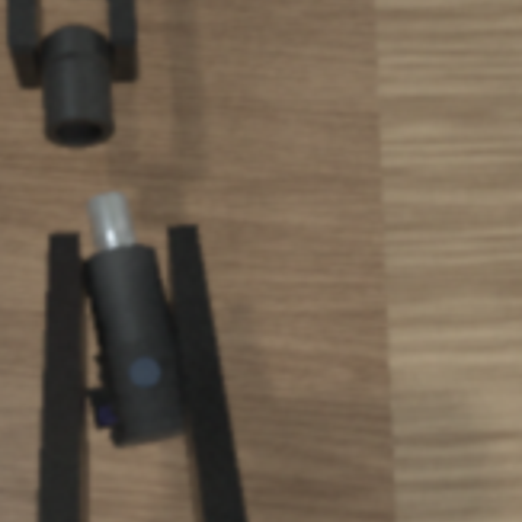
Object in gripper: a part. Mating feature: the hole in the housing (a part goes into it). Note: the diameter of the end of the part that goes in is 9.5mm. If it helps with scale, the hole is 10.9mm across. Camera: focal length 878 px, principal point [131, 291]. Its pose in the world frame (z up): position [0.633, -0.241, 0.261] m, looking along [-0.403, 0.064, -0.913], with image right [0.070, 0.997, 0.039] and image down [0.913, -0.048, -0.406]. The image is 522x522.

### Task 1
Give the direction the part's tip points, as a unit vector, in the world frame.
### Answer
[-0.98, -0.14, 0.13]
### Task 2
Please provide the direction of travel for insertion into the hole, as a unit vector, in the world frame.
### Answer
[-0.99, 0.00, 0.15]
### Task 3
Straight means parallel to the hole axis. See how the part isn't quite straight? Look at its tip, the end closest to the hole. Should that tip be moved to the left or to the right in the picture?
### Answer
Right
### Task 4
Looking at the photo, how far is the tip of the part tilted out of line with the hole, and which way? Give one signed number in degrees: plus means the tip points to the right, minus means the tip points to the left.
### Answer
-8.0°
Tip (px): [106, 201]
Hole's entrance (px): [79, 134]
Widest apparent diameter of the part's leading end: 41 px
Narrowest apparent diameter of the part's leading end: 15 px
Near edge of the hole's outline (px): [78, 123]
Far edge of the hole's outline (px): [80, 144]
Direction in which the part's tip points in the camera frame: [-0.20, -0.94, 0.26]
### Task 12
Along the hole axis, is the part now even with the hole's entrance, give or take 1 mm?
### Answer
No
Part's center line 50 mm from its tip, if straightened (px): [120, 431]
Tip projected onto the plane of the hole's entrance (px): [102, 130]
